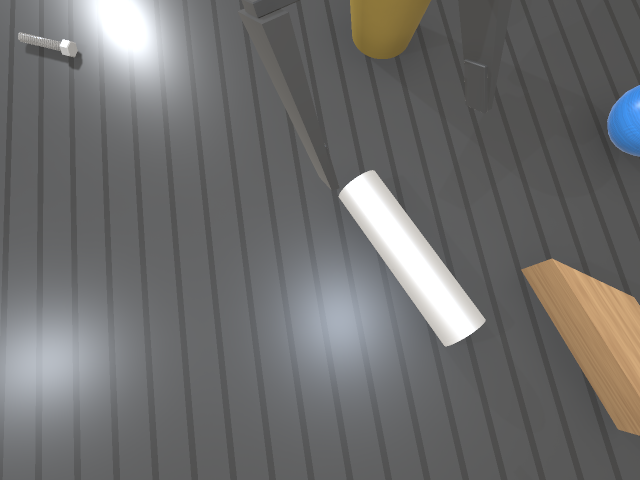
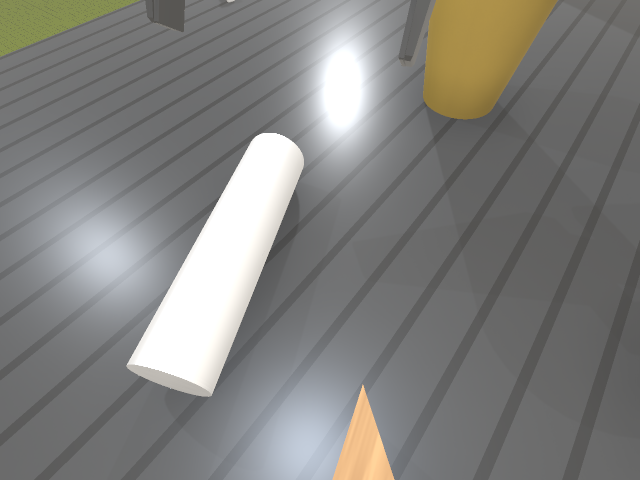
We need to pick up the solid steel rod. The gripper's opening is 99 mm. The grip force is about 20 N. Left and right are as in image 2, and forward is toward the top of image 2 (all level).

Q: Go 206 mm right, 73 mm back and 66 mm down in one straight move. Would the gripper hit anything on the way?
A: No
